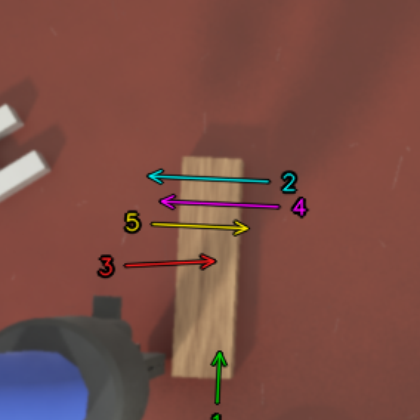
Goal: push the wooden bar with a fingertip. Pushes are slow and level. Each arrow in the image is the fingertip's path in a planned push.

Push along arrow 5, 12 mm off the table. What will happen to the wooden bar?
It slides, and turns clockwise by about 35° (seen from above).
